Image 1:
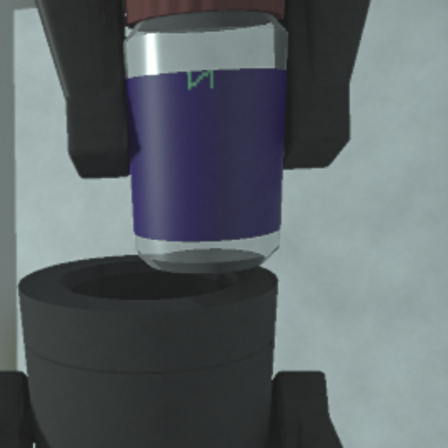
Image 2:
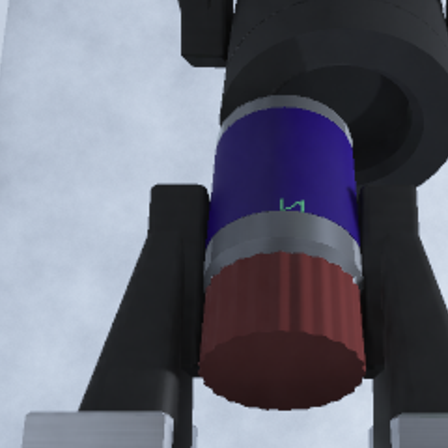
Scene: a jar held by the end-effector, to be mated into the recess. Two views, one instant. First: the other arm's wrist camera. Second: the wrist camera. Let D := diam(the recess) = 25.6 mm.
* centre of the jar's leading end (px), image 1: (206, 259)
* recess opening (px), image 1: (148, 277)
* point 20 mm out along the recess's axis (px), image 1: (145, 146)
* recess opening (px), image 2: (339, 131)
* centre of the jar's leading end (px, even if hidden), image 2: (284, 140)
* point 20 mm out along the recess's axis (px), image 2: (341, 217)
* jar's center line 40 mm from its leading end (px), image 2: (282, 339)
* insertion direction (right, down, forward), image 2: [0.04, -0.78, 0.63]
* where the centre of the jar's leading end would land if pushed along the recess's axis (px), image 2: (284, 129)
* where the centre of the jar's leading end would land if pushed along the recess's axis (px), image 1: (206, 276)

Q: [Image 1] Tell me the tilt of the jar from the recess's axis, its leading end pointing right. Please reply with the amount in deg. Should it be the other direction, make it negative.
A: 2

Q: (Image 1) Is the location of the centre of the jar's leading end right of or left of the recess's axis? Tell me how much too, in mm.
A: right, 9.6 mm

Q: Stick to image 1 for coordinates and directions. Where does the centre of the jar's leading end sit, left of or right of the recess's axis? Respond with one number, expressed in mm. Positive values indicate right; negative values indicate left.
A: 9.6
